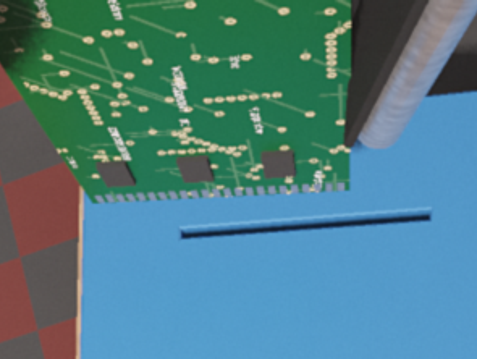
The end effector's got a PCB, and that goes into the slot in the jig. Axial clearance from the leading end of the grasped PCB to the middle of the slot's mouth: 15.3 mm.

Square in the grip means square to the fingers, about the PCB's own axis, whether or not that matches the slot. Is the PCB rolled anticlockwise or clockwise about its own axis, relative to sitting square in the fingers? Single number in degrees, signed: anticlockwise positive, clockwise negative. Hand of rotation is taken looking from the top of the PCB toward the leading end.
1.2
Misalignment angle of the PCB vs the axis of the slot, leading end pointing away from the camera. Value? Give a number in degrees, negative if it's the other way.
0.6
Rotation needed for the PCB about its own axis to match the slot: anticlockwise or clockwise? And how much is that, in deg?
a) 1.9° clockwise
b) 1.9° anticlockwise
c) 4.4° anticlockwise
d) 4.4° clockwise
b
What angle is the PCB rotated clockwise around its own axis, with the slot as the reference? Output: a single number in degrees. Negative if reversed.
1.9
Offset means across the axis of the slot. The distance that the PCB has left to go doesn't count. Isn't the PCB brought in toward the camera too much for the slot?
No
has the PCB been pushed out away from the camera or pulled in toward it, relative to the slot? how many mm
pushed out away from the camera, 4 mm
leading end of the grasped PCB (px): (216, 193)
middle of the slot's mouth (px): (301, 223)
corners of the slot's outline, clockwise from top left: (181, 228), (430, 208), (430, 219), (180, 237)
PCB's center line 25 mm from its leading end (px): (197, 133)
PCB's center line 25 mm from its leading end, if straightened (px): (197, 131)
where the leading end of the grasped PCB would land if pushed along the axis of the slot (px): (226, 223)
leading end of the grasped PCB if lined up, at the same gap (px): (298, 192)
